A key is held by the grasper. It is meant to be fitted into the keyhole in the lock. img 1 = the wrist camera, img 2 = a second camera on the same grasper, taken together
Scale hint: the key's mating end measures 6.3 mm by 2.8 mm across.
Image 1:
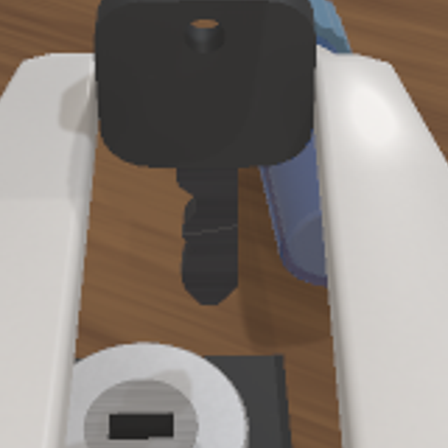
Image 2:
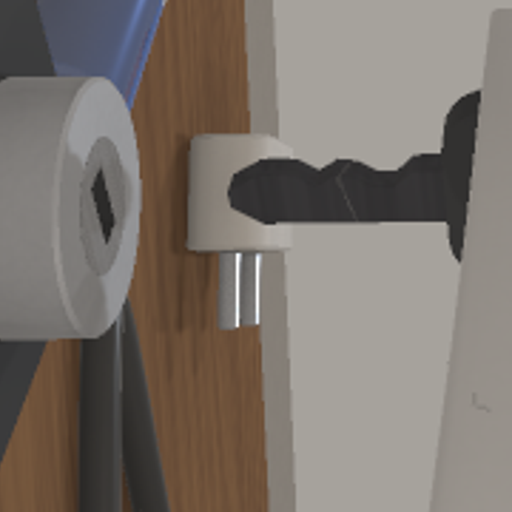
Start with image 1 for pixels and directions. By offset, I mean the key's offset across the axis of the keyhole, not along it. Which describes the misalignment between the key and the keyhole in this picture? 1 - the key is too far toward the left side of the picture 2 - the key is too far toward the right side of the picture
2
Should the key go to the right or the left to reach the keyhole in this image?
The left
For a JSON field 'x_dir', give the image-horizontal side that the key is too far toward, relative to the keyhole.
right
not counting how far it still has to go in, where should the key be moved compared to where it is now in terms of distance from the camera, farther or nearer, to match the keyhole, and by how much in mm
nearer, 10.4 mm
